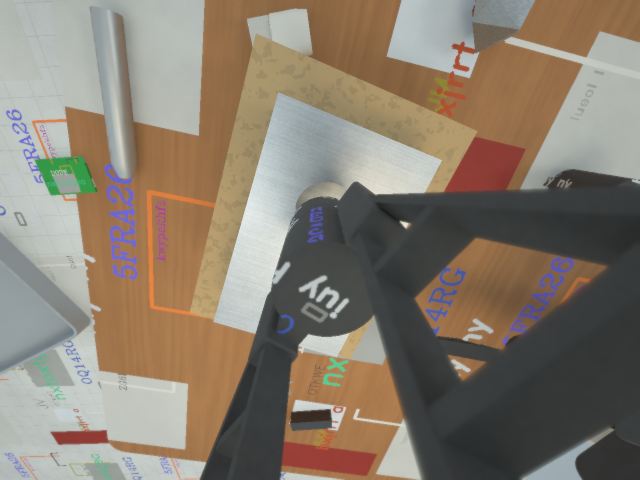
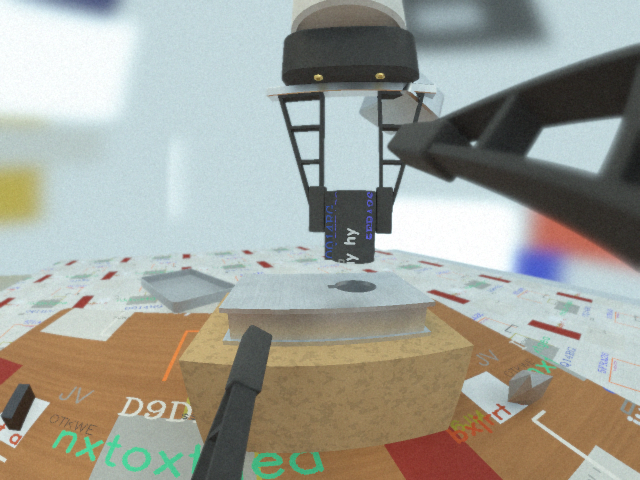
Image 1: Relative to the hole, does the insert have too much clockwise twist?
Yes.

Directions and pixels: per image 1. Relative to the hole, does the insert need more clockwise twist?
No.

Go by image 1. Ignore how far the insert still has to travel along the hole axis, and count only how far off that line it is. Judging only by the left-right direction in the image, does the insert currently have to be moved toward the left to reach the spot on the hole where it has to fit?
No

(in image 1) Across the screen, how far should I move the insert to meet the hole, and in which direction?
0.9 mm to the right

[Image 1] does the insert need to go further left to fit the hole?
no

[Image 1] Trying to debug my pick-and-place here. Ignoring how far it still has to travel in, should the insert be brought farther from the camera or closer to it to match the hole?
Closer

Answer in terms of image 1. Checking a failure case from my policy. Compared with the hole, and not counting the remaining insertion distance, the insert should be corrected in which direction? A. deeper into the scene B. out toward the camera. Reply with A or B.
B

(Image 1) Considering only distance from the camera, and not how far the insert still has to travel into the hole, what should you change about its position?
Move it closer to the camera
